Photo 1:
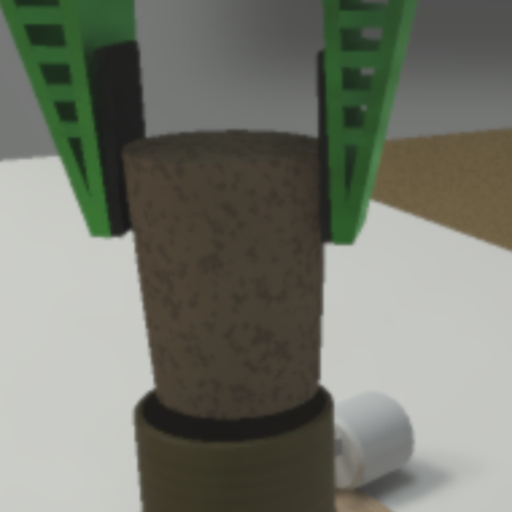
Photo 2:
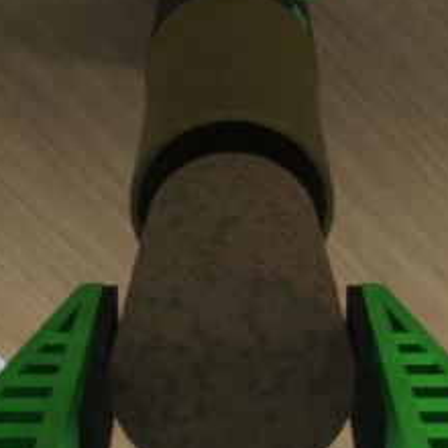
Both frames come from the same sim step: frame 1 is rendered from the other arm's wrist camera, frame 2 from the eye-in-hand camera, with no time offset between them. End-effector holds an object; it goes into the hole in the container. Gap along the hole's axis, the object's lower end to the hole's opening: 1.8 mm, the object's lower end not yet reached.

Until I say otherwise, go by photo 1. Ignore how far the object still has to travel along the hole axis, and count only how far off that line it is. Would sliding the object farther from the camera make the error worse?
Yes
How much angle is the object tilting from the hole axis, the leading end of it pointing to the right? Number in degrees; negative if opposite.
0
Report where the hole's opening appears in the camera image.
[234, 403]
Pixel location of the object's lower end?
[238, 385]
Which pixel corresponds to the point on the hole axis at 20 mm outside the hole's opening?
[228, 285]
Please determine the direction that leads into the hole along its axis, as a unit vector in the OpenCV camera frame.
[-0.01, 0.94, 0.35]
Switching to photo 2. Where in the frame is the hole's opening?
[231, 208]
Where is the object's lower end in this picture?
[232, 231]
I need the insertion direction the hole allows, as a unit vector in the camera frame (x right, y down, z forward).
[0.00, -0.31, 0.95]
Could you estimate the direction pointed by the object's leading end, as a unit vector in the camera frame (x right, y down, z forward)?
[0.00, -0.31, 0.95]
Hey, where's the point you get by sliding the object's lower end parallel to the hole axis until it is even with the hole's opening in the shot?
[232, 225]
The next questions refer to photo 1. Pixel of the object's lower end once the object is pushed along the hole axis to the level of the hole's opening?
[239, 395]
